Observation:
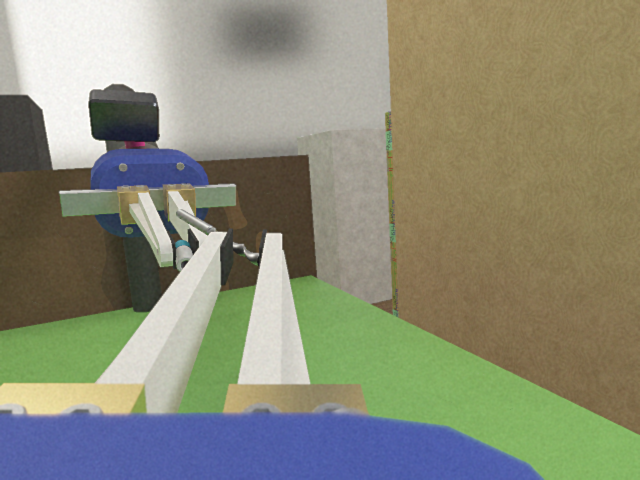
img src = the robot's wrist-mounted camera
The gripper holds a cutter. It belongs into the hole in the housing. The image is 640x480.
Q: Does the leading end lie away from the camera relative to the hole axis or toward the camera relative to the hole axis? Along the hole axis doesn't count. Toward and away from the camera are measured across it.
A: toward
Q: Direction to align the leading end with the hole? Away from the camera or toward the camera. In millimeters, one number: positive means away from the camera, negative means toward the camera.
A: +24
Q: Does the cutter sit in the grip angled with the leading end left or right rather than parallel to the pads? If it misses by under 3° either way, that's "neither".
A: left
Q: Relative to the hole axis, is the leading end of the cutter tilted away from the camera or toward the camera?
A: toward
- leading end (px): (179, 213)
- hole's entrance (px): (185, 265)
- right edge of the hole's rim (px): (191, 264)
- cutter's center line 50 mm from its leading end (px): (249, 254)
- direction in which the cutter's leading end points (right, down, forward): [-0.65, -0.31, 0.69]
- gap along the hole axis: 3 mm
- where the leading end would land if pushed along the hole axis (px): (179, 210)
